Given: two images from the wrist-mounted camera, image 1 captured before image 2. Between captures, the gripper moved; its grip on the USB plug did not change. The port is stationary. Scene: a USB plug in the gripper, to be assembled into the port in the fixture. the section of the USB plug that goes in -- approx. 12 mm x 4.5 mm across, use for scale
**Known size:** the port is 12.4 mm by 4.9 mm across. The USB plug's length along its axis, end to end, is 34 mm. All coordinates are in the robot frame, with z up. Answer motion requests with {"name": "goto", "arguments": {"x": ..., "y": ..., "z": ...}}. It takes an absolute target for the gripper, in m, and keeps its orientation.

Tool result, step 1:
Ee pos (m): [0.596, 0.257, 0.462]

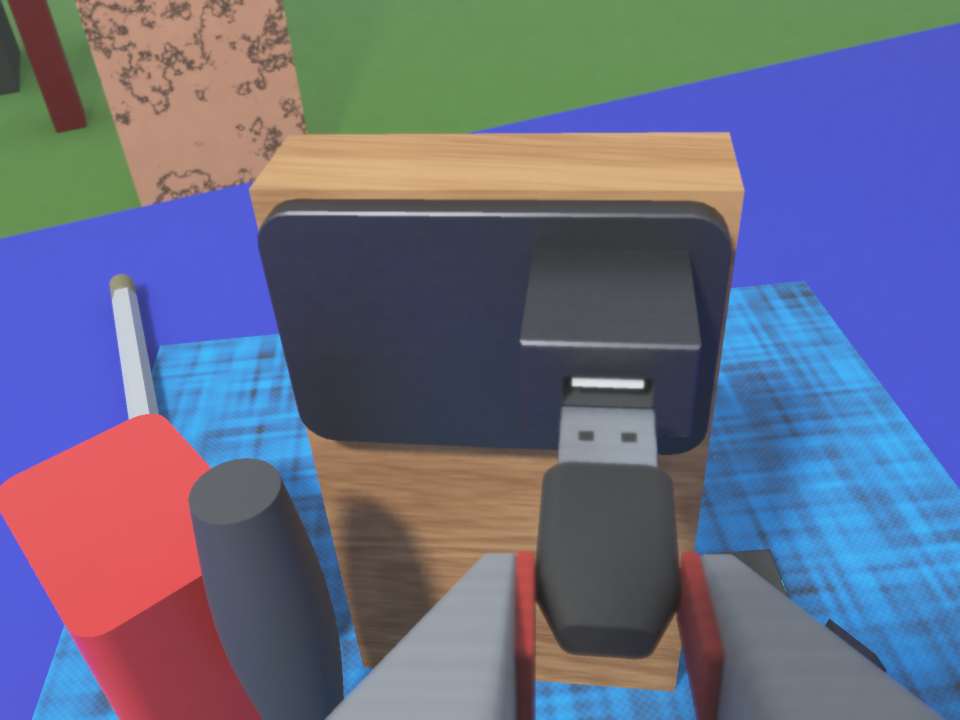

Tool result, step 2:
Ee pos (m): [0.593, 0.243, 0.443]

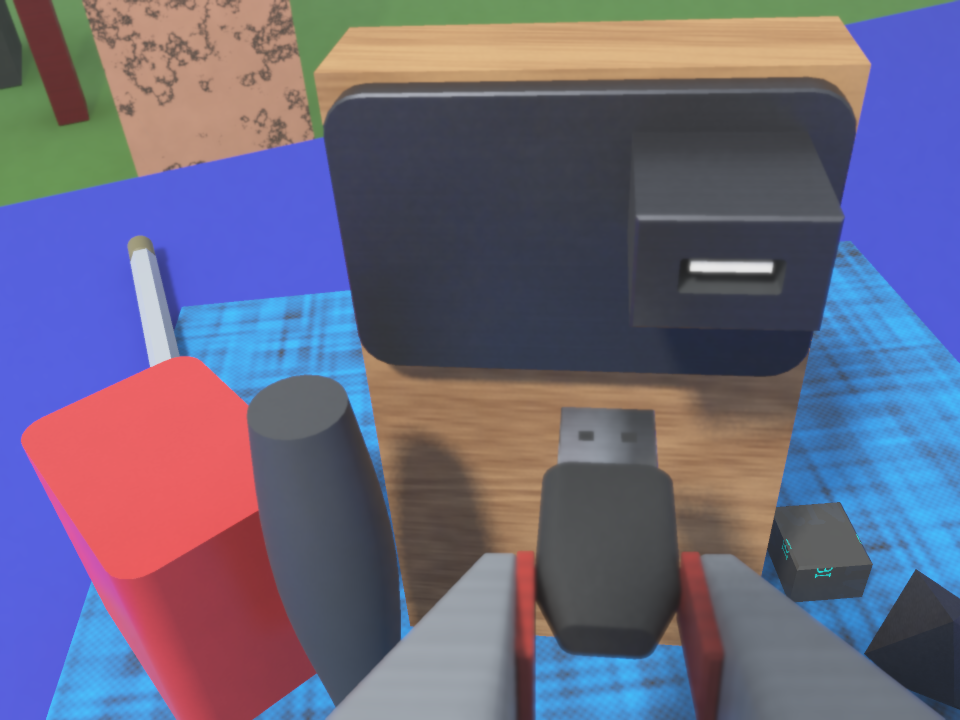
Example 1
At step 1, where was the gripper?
[0.596, 0.257, 0.462]
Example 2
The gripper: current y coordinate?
0.243 m
